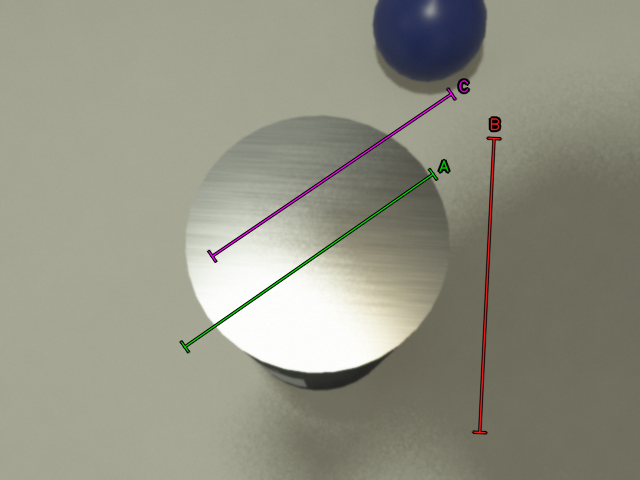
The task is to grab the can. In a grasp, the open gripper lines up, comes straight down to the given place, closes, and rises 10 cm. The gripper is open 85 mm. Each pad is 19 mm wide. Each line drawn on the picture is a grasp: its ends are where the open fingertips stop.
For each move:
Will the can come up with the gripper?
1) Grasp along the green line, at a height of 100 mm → Yes
